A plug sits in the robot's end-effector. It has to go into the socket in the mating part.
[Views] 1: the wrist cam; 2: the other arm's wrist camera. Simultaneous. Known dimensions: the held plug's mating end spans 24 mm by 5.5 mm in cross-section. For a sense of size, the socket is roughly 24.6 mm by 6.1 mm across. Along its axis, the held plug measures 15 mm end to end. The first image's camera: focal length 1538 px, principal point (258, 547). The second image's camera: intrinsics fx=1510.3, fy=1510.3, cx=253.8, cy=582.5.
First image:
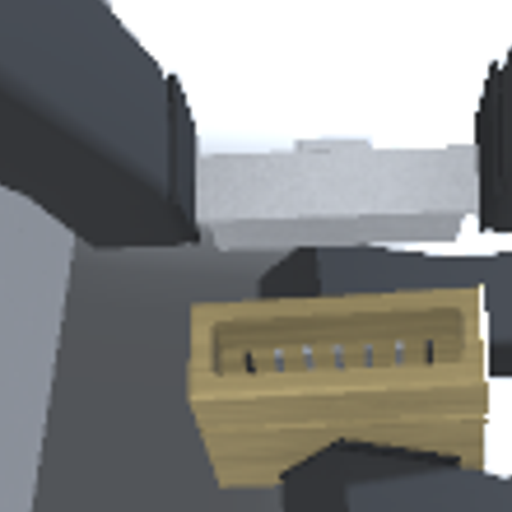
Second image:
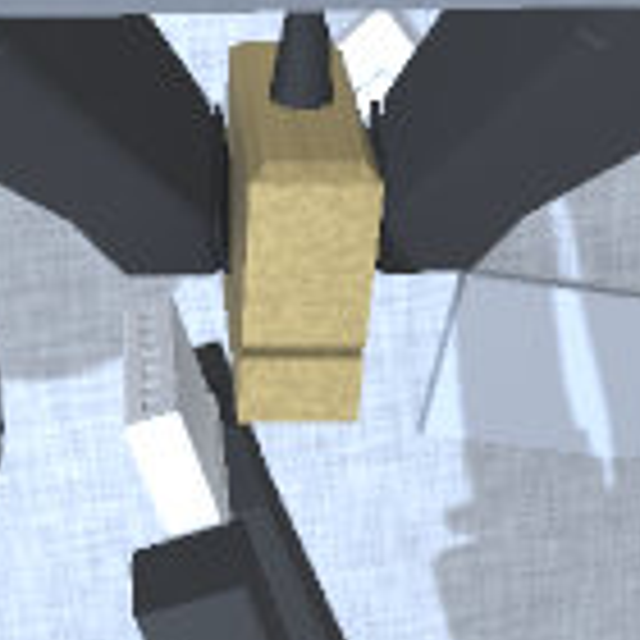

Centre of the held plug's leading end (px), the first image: (337, 219)
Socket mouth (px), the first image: (336, 341)
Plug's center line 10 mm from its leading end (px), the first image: (336, 195)
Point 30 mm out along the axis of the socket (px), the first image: (310, 163)
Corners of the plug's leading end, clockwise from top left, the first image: (216, 196), (457, 187), (458, 242), (218, 251)
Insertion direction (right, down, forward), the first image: [0.12, 0.35, 0.93]
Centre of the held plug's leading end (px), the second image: (149, 357)
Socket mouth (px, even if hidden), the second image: (283, 341)
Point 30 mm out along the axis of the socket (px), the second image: (265, 582)
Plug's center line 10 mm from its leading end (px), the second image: (182, 442)
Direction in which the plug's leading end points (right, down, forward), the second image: [-0.29, -0.76, -0.59]
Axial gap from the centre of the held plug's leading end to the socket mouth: 2 mm
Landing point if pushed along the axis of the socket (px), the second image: (149, 342)
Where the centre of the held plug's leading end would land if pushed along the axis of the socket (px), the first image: (338, 227)
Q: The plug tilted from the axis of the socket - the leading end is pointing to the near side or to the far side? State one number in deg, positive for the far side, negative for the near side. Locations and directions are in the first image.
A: 20
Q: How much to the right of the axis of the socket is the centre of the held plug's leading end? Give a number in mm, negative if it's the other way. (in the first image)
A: 2
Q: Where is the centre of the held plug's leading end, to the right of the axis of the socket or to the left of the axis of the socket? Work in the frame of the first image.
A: Right
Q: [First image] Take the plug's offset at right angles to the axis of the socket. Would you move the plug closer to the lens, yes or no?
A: Yes
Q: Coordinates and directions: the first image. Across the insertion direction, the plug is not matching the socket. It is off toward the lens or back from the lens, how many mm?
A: Back from the lens, 13 mm.
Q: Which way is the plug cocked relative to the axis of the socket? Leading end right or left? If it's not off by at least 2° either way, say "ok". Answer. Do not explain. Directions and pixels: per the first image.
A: ok
